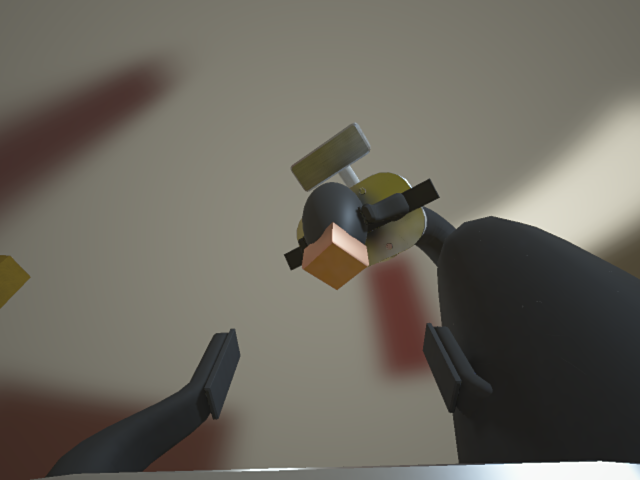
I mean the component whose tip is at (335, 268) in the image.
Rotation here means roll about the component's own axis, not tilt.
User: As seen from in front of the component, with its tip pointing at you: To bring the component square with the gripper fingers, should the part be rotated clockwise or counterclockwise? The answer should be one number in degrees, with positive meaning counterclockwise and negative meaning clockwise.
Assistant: -17

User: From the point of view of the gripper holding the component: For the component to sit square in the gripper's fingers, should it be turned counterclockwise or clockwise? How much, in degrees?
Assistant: 17° counterclockwise

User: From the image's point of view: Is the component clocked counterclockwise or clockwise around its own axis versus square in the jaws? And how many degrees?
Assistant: 17° counterclockwise
